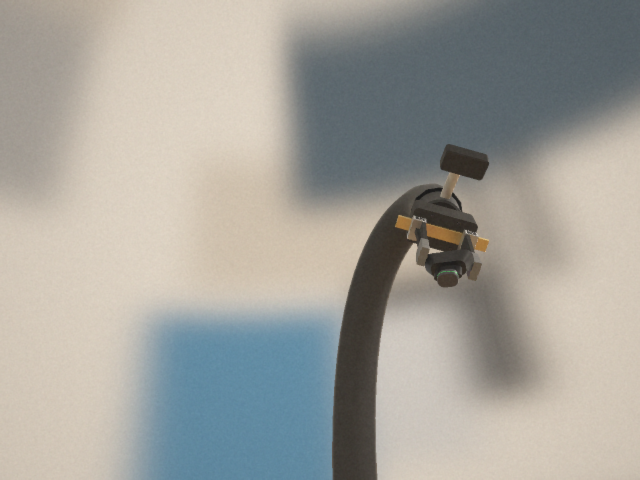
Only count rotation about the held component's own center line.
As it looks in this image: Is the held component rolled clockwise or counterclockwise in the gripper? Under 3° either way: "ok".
Counterclockwise

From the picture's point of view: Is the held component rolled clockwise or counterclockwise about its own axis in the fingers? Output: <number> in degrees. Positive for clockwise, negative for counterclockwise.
-26

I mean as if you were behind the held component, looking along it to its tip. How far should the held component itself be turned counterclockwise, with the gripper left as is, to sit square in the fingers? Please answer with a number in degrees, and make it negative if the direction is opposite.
26

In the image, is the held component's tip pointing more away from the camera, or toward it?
Toward
